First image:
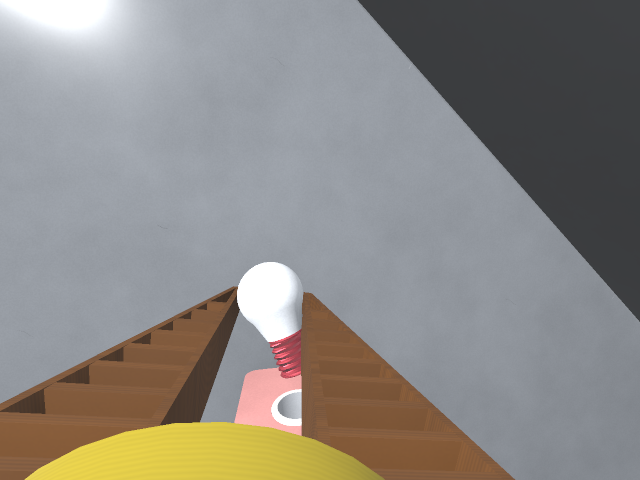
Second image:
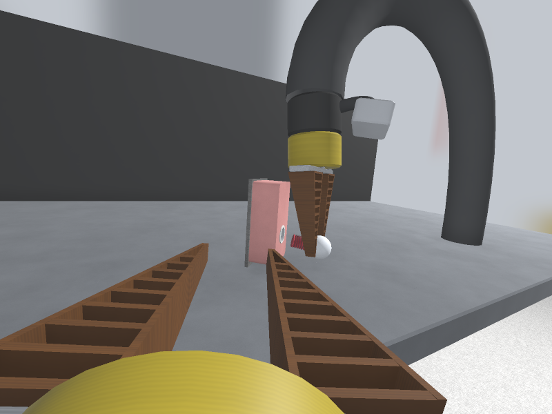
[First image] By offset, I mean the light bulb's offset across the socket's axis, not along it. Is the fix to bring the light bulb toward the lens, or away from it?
Toward the lens, 5.8 mm.
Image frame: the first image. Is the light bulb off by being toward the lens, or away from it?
Away from the lens, 5.8 mm.
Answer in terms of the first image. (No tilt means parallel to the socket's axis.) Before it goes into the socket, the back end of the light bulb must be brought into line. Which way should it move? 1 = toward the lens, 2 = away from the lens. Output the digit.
1
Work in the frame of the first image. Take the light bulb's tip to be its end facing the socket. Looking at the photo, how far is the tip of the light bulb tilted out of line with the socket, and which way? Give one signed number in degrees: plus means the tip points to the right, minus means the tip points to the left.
17°
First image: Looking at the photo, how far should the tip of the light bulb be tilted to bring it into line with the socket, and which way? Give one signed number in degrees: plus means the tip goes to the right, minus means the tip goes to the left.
-17°
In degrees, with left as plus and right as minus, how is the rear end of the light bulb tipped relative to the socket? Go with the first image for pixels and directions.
+17°
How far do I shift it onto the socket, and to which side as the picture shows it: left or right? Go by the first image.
1.3 mm to the left
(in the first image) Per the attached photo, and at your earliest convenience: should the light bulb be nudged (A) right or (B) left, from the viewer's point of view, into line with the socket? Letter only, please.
B
